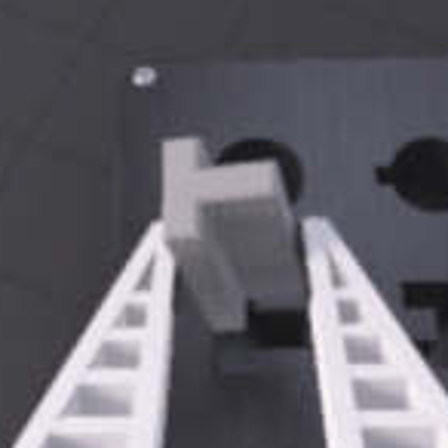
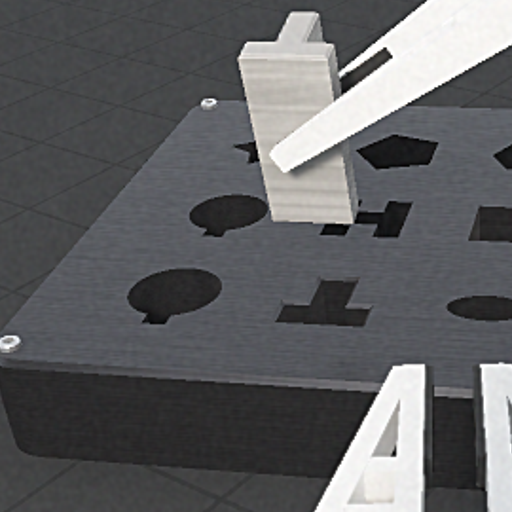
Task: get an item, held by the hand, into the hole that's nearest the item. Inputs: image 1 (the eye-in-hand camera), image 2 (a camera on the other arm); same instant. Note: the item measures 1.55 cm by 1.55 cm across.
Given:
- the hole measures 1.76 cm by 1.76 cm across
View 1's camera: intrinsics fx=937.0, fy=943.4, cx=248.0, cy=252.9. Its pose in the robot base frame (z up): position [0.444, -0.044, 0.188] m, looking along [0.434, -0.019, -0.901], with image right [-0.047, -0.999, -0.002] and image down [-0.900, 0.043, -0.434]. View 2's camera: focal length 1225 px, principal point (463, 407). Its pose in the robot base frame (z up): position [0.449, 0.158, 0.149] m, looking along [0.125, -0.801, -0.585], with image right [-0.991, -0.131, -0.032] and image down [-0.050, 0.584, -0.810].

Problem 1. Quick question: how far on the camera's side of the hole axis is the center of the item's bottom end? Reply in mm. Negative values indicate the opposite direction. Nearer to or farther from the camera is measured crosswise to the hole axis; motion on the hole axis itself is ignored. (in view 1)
1.2
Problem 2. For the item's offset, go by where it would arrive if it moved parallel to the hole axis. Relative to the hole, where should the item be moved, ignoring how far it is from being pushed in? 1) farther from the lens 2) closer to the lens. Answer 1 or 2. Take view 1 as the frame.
1
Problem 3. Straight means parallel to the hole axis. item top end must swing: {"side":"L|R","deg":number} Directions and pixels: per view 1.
{"side":"R","deg":10.0}
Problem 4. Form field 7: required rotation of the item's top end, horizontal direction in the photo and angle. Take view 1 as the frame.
Right, 10.0°
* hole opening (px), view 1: (262, 327)
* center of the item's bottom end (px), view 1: (261, 285)
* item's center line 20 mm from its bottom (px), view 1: (239, 231)
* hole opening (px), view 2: (328, 299)
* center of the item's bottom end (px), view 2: (322, 200)
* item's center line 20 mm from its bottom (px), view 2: (306, 108)
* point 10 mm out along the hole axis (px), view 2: (323, 255)
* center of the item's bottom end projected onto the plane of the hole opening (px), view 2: (333, 301)
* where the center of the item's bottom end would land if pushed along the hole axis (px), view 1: (259, 333)
